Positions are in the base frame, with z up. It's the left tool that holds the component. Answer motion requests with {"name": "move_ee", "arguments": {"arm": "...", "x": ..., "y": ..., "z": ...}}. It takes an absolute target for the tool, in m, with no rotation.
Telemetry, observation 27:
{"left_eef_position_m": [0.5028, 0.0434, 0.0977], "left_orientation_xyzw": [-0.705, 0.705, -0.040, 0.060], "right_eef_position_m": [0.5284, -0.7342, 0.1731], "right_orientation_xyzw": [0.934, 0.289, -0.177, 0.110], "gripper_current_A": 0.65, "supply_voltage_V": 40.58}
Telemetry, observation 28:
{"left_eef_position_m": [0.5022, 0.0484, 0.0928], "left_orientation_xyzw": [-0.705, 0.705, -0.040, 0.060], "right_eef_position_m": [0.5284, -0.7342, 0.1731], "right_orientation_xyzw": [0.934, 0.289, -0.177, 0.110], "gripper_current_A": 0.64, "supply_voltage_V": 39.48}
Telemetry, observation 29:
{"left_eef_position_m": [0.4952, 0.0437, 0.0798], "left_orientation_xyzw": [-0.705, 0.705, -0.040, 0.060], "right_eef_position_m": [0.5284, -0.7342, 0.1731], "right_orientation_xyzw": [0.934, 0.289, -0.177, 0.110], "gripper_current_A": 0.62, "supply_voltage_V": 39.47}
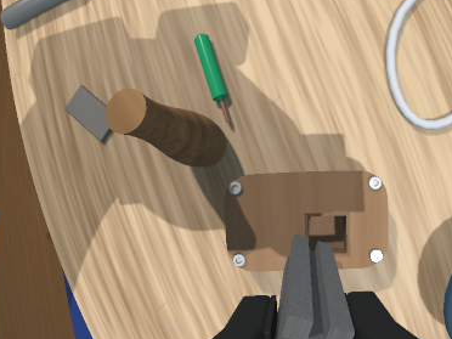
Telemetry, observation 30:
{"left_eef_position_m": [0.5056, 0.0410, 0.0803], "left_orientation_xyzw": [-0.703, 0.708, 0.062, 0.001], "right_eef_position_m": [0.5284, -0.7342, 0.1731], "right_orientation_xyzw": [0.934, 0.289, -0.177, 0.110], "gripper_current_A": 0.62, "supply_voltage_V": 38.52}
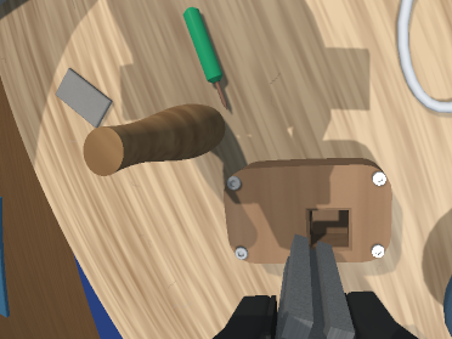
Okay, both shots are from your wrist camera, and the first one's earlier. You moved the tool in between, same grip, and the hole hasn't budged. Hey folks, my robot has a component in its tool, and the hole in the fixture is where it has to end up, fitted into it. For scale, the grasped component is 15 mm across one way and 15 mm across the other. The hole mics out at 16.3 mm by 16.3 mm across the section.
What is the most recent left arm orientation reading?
[-0.703, 0.708, 0.062, 0.001]

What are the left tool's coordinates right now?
[0.5056, 0.0410, 0.0803]
